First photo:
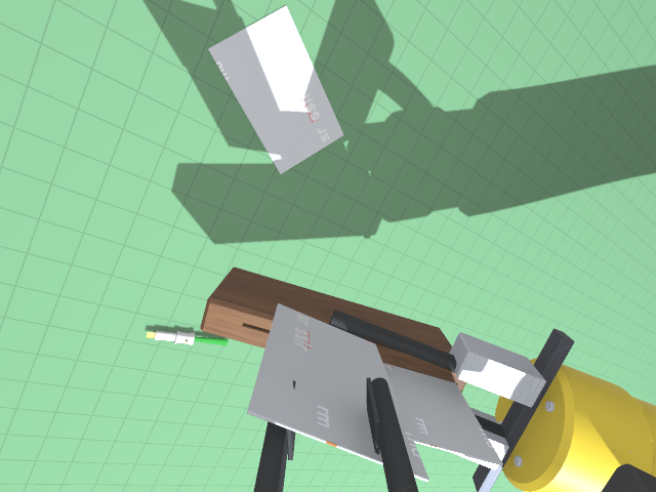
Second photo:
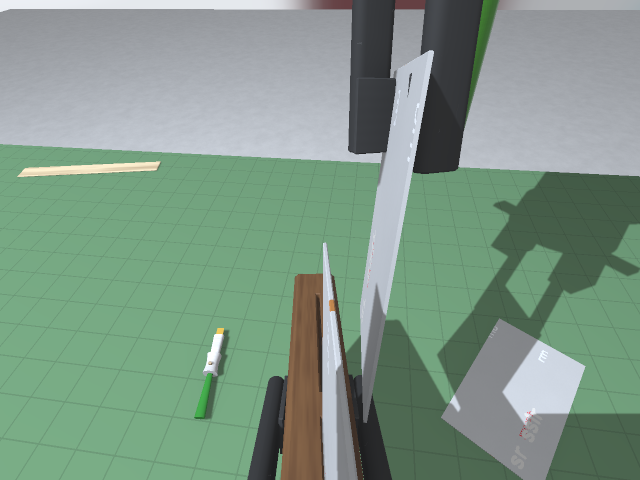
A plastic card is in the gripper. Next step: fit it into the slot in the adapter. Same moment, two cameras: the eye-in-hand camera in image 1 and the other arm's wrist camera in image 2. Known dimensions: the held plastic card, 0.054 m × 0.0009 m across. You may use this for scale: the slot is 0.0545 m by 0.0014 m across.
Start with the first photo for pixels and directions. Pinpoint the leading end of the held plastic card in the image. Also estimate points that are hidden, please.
(327, 324)
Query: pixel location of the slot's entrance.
(294, 339)
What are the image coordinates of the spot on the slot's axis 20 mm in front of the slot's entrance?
(290, 360)
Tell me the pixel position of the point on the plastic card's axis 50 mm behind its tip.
(333, 377)
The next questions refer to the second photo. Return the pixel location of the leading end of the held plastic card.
(362, 353)
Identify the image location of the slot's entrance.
(319, 332)
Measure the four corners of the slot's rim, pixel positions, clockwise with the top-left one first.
(316, 294), (319, 294), (325, 388), (320, 388)
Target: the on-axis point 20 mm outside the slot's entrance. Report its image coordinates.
(319, 285)
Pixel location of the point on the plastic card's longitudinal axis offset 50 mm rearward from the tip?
(385, 209)
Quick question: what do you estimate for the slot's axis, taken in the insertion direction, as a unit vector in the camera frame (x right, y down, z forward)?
[0.00, 0.92, 0.39]
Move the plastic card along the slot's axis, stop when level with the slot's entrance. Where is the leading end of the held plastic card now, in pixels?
(362, 357)
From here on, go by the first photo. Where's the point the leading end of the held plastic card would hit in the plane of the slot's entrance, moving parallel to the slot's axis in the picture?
(327, 323)
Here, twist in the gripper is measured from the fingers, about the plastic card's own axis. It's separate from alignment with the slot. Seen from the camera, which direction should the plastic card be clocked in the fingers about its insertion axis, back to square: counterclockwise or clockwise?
counterclockwise
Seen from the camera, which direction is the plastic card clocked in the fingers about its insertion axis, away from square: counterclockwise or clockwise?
clockwise
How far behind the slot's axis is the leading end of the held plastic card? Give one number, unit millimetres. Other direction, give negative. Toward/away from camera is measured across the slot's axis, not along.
-10.1
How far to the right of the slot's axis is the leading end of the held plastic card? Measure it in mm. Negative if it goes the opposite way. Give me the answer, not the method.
16.4
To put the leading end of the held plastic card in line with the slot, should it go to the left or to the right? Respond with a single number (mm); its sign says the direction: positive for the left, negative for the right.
16.4
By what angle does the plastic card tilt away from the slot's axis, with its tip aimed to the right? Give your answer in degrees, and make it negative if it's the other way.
-1
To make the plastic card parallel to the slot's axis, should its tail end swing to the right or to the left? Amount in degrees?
Left, 1°
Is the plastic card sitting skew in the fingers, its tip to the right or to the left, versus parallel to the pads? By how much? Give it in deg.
Left, 2°
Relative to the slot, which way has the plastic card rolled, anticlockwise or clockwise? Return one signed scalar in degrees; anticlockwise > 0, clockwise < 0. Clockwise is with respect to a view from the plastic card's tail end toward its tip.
-7
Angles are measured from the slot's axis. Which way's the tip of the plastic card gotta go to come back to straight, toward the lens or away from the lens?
Toward
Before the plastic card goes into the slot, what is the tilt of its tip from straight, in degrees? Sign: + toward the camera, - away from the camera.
-4°
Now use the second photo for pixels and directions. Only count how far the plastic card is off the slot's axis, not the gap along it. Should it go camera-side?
No.
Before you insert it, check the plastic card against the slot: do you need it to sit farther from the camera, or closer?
Farther
